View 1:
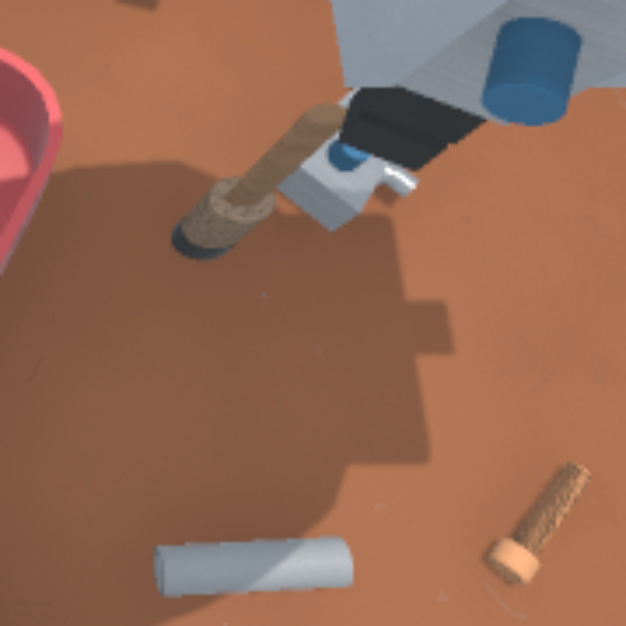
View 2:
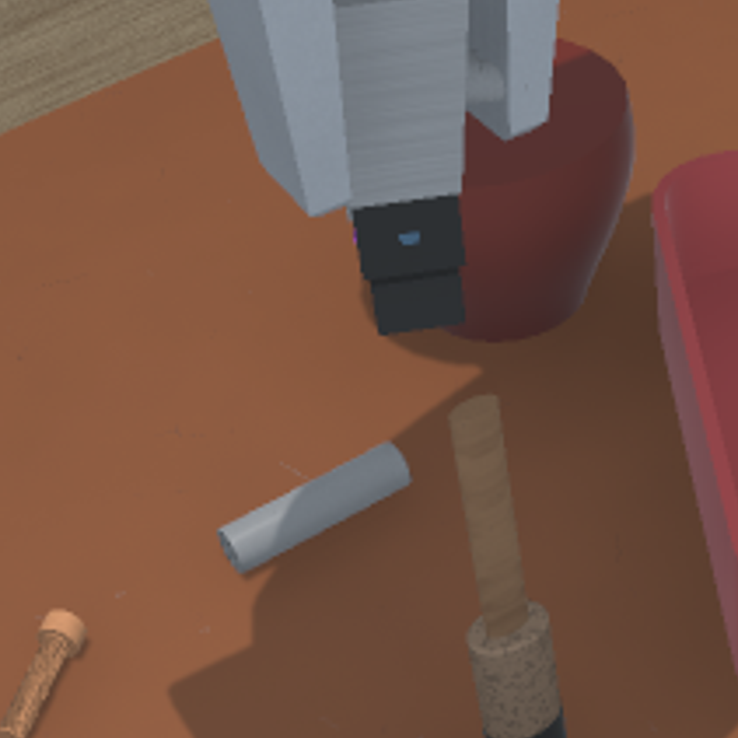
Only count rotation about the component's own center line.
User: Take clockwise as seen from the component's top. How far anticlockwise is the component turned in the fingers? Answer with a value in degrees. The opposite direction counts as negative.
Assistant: -24
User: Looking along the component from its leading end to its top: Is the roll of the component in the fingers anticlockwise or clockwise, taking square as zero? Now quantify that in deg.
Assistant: 24° anticlockwise
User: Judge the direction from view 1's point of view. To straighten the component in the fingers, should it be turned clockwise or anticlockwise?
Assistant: Anticlockwise
